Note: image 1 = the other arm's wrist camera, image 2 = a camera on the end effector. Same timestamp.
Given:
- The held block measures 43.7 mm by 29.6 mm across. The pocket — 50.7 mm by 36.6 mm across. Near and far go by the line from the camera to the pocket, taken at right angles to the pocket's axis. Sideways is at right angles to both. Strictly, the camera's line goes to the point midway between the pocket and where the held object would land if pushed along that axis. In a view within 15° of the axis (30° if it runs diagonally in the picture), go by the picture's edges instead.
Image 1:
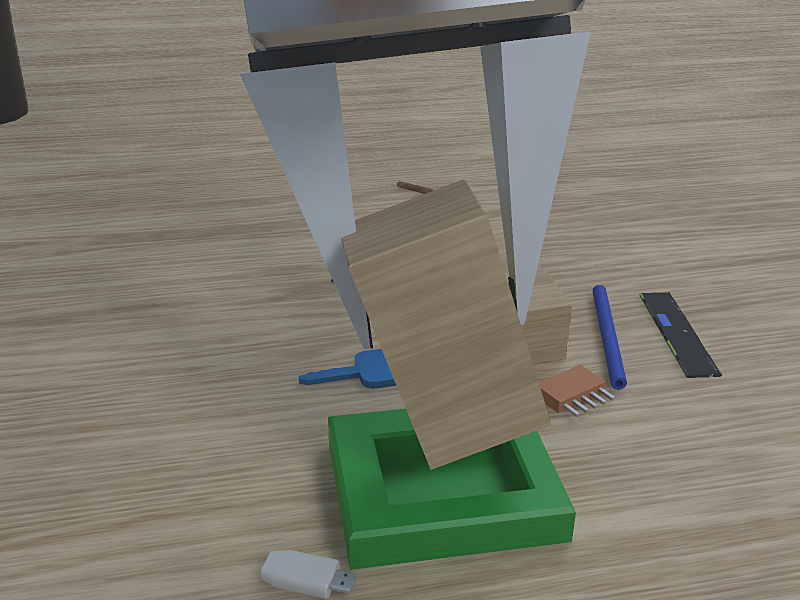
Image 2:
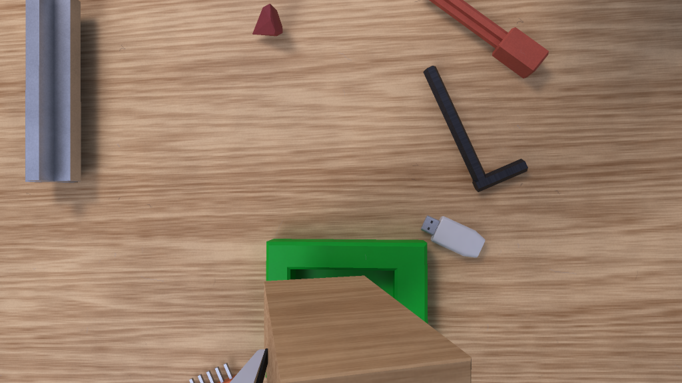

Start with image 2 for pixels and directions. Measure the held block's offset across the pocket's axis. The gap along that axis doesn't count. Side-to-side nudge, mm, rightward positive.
10.5 mm

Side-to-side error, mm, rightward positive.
-10.5 mm

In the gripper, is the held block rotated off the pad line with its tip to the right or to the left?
left

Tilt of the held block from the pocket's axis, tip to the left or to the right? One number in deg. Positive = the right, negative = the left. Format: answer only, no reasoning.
-18

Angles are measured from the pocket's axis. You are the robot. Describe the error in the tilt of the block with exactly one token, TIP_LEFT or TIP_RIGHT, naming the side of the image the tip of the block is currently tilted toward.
TIP_LEFT
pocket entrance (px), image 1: [449, 460]
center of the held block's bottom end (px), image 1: [481, 423]
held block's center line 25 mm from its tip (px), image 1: [461, 368]
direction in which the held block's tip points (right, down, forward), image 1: [0.31, 0.81, 0.50]
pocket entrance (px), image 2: [341, 308]
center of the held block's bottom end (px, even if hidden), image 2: [315, 312]
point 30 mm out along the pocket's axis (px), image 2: [335, 329]
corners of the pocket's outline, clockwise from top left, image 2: [289, 269], [394, 271], [395, 348], [289, 345]
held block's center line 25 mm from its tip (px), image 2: [327, 333]
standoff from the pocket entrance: 18.8 mm
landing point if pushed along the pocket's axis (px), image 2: [321, 300]
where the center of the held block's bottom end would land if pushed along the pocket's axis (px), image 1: [478, 464]

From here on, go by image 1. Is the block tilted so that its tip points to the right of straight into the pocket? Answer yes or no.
yes

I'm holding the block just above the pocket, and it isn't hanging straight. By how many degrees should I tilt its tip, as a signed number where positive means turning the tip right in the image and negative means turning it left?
-18°
